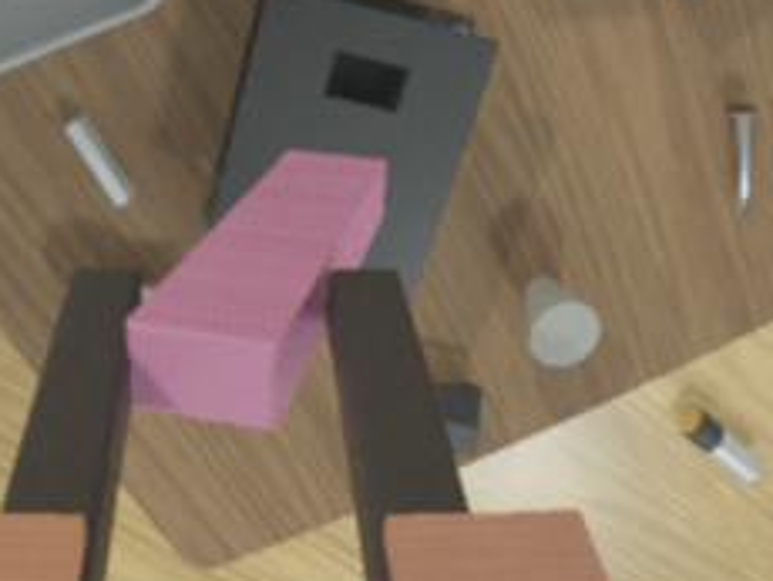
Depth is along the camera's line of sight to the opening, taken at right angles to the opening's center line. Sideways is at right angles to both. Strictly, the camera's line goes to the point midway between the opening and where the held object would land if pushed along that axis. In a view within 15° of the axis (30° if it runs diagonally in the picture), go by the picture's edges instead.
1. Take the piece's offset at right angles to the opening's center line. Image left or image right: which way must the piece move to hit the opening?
Image right

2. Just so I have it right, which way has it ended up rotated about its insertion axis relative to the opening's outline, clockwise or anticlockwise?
Anticlockwise

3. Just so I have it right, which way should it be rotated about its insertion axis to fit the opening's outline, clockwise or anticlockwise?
Clockwise

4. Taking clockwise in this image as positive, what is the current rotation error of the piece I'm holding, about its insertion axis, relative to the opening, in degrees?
-13°

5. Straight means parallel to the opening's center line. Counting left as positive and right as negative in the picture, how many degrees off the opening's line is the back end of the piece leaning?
14°

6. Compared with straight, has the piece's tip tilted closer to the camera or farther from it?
Farther from the camera.

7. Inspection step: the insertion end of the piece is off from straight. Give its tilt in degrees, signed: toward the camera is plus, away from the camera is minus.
-11°

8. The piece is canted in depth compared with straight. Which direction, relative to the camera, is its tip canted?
Away from the camera
